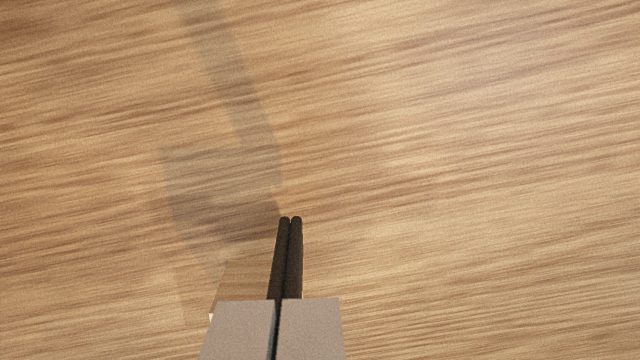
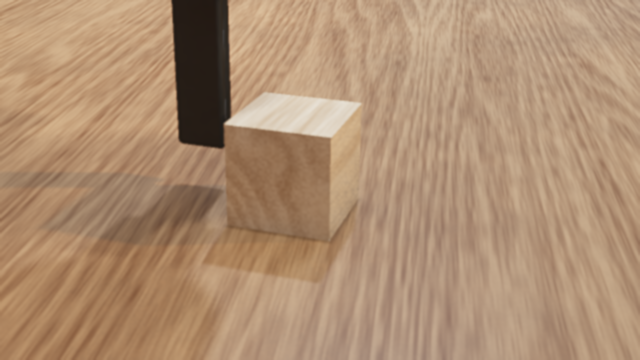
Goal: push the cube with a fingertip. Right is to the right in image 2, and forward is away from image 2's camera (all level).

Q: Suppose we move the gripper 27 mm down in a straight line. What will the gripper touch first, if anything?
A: The table
